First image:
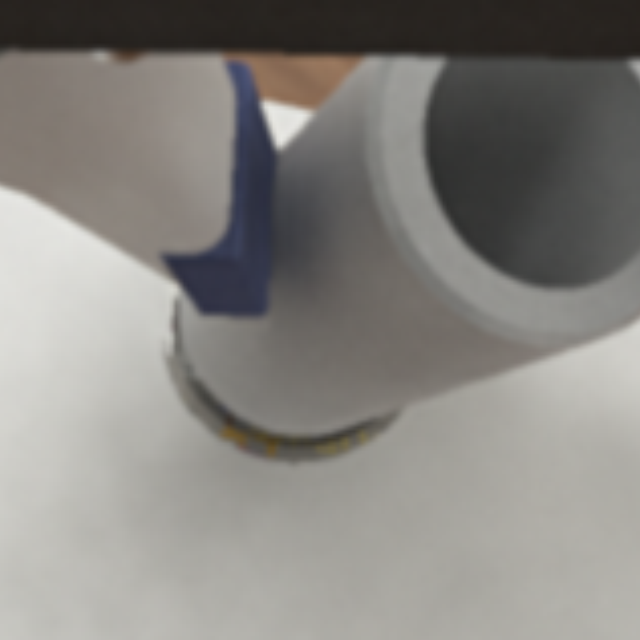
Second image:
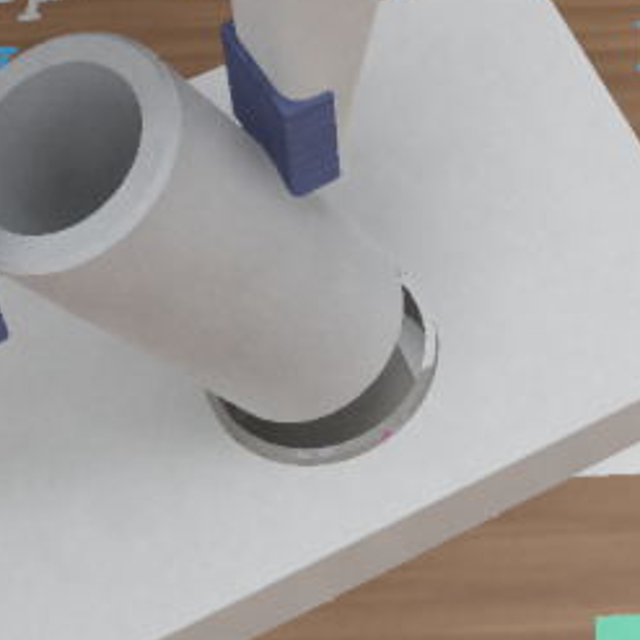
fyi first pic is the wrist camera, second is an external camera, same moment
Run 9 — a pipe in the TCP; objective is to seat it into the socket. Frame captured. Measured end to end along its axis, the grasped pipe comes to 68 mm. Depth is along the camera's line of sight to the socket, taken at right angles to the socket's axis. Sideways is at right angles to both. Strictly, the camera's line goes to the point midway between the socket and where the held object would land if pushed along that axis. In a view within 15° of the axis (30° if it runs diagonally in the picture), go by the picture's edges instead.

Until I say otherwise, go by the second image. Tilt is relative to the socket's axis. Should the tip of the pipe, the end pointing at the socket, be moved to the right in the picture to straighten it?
No
